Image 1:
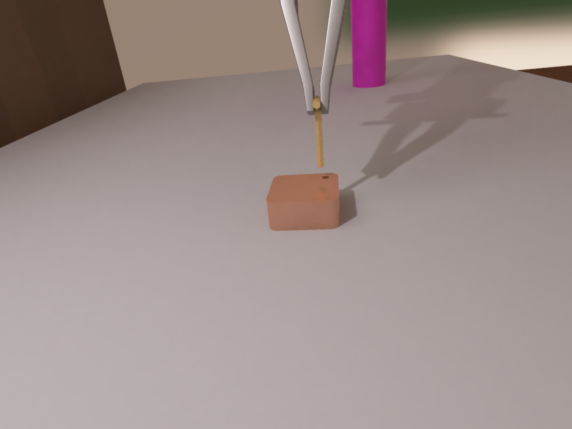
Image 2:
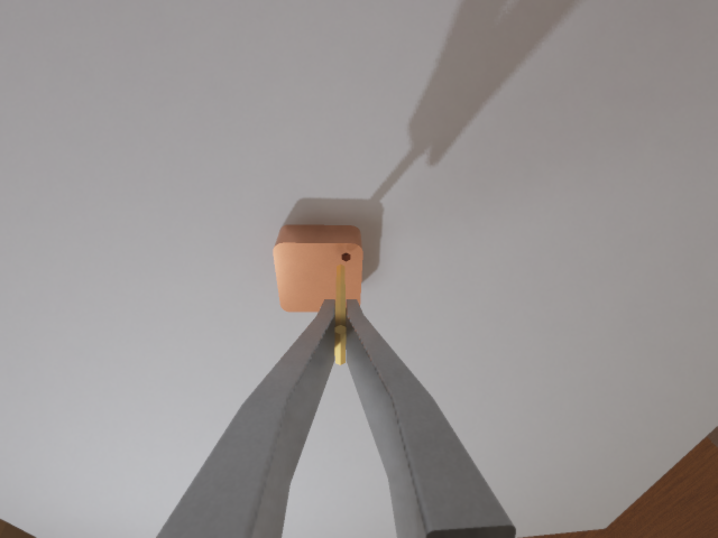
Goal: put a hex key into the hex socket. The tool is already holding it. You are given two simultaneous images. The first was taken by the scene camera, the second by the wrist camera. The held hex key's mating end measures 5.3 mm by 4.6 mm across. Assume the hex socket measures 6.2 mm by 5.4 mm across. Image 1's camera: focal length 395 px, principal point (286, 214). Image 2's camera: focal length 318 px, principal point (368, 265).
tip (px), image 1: (320, 166)
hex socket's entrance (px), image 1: (325, 177)
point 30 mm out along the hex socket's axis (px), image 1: (323, 138)
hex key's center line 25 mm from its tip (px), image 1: (319, 134)
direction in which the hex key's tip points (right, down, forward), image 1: [0.09, 0.89, 0.45]
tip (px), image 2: (340, 267)
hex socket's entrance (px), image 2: (346, 257)
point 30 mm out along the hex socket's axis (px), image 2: (346, 290)
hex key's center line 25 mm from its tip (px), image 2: (340, 297)
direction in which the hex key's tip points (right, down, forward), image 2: [-0.07, -0.57, 0.82]
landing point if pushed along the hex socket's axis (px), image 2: (340, 258)
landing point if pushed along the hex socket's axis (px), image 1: (321, 178)

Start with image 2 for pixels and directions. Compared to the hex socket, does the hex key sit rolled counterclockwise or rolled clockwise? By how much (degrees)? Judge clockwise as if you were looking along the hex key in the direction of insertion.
Can't tell exactly from this view: probably between 24.0° clockwise and 10.0° counterclockwise. A closer look or another angle would help.

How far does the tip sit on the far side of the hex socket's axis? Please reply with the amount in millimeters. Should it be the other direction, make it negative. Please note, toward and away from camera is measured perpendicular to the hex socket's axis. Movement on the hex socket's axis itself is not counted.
1.0

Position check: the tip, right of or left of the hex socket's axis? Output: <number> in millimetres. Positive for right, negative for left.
-3.0

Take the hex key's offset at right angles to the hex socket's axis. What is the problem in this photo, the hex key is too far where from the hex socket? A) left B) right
A

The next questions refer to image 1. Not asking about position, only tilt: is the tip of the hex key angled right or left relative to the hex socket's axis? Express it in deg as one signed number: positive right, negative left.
0.0

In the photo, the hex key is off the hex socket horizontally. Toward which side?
The left side
